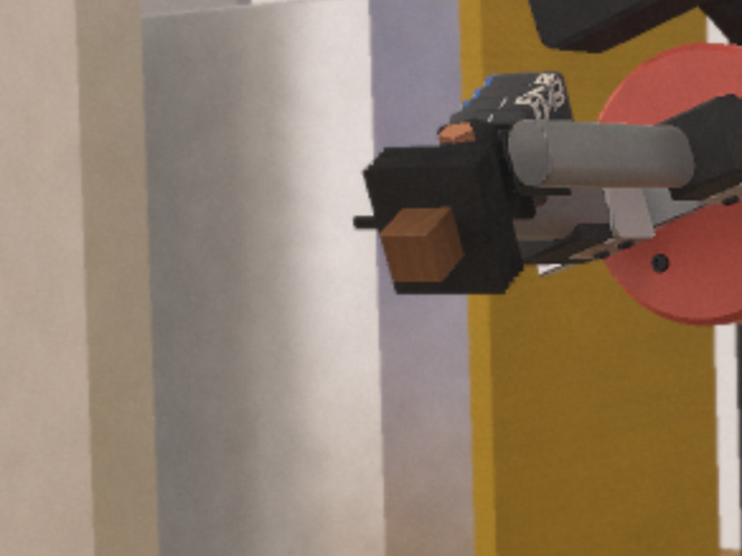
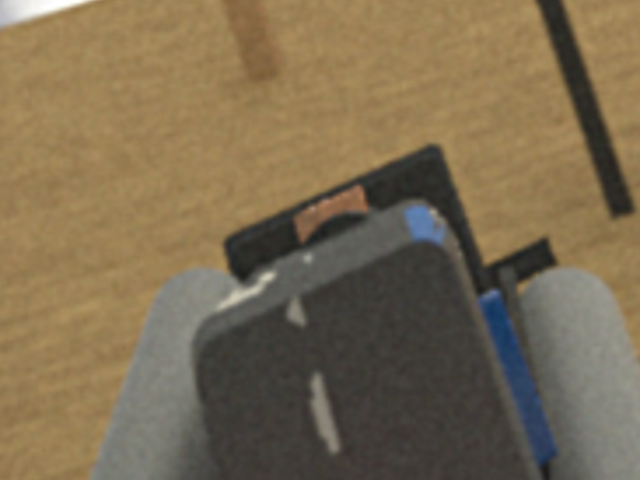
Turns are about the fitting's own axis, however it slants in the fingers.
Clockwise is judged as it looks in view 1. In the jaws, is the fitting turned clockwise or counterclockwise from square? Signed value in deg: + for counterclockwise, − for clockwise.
-21
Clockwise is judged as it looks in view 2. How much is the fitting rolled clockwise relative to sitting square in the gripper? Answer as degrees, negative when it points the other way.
-21
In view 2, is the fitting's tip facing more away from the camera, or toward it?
Away
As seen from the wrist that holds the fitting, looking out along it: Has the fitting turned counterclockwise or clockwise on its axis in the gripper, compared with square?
Counterclockwise
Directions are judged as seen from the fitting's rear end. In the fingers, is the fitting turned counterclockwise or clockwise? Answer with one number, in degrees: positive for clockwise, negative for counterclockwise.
-21
